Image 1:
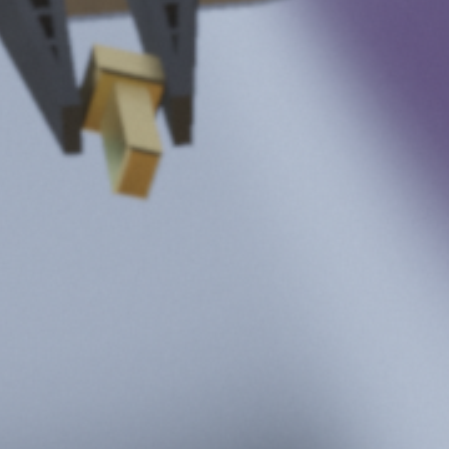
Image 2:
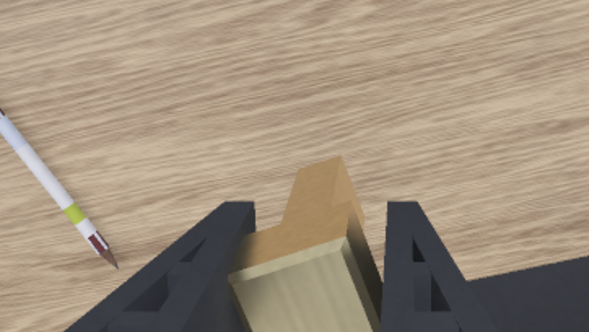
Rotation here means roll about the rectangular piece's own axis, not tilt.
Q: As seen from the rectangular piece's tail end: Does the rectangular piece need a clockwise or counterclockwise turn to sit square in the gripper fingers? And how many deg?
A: 19.1 deg clockwise

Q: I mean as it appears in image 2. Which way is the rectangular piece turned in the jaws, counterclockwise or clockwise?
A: counterclockwise

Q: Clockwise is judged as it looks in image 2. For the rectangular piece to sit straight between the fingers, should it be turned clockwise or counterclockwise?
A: clockwise

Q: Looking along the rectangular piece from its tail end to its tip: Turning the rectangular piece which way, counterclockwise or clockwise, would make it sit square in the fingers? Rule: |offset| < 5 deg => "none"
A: clockwise
